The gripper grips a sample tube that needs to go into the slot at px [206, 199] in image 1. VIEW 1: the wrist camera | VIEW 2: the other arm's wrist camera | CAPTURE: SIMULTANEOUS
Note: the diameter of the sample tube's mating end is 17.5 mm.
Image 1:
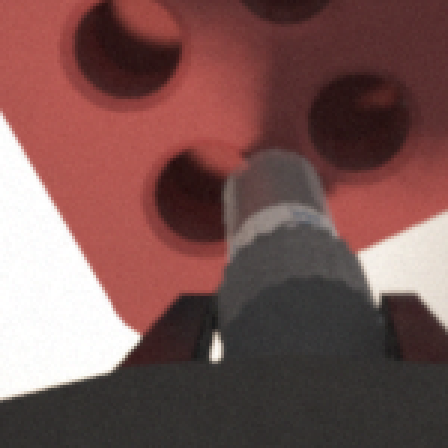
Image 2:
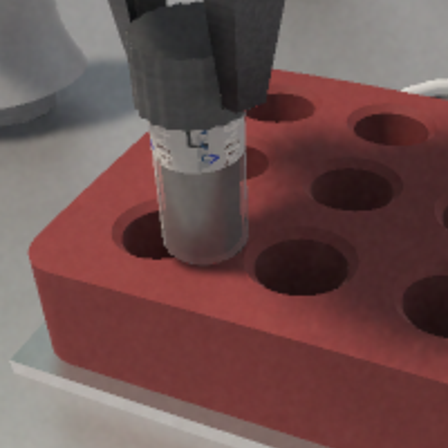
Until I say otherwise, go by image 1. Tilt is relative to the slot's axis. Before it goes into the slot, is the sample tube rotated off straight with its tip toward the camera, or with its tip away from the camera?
It's rotated with its tip toward the camera.
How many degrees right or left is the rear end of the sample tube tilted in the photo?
5° right.
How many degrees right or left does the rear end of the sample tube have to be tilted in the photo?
5° left.
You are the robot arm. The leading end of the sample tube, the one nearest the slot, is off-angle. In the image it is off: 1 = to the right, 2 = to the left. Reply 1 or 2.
2
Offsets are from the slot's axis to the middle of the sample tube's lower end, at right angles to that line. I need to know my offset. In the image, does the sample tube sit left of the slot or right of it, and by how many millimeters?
Right of it, 12 mm
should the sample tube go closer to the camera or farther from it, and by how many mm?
farther from the camera, 3 mm
